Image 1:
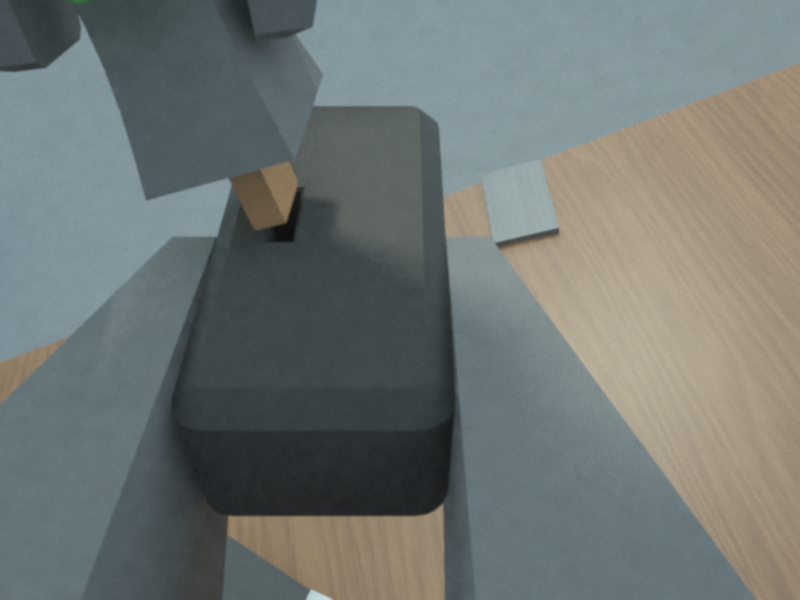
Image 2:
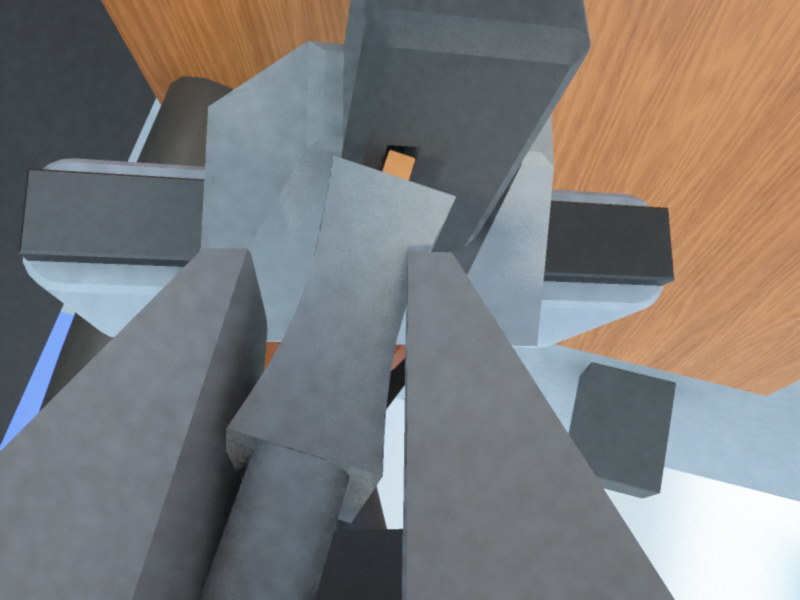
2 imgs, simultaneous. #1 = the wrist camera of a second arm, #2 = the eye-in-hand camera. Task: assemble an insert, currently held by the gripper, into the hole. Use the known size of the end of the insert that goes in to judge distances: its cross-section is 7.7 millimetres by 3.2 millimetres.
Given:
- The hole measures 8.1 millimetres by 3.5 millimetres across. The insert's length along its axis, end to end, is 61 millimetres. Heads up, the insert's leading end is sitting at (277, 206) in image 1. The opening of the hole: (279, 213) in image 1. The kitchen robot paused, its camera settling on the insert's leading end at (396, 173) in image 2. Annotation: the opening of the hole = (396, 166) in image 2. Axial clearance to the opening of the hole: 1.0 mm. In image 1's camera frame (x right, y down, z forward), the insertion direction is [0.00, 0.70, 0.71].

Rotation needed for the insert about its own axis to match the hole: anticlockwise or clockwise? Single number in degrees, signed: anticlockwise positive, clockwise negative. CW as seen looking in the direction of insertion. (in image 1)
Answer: 1
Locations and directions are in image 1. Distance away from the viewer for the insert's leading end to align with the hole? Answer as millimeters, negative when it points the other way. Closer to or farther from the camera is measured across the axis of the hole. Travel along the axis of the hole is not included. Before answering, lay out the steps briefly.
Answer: Image 1: tip at (277, 206), hole at (279, 213)
Image 2: tip at (396, 173), hole at (396, 166)
Let g be the gap along the axis, d the offset away from image 1's camera, and s the offset to the right in image 1
s ≈ -0.1 mm
In image 1 it looks 0.7 mm out along the axis: 0.79 g + 0.61 d = 0.7
In image 2 it looks 0.9 mm out along the axis: 0.85 g - 0.53 d - 0.01 s = 0.9
Solving: g = 1.0 mm, d = -0.1 mm
Answer: 0.1
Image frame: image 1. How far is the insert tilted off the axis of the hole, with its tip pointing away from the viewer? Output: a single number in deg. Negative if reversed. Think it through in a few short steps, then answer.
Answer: If it were straight, the insert would be seen about 53° from end-on
It's seen about 65° from end-on
Its back end leans 65 - 53 = 12° away from the viewer, so its tip points toward the viewer
Answer: -12
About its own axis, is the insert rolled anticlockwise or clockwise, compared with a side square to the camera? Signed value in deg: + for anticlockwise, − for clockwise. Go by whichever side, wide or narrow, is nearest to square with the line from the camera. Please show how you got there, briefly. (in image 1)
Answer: Across its tip, its midline runs from (263, 210) to (292, 202)
Square to the camera, that would run from (263, 213) to (292, 199)
So it's rolled about 22° clockwise
Answer: -22
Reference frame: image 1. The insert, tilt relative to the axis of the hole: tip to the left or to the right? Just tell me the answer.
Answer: right
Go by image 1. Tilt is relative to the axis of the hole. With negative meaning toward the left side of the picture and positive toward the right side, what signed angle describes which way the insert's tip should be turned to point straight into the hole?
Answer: -15°
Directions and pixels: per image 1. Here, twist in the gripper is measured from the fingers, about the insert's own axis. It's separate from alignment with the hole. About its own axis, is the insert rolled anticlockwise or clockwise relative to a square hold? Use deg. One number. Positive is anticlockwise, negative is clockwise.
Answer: -12
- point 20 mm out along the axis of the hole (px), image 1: (248, 14)
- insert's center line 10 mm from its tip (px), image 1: (233, 113)
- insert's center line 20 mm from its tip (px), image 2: (351, 310)
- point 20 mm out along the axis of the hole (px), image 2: (402, 320)
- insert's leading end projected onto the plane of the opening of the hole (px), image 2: (396, 166)
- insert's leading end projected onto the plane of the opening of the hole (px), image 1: (279, 214)
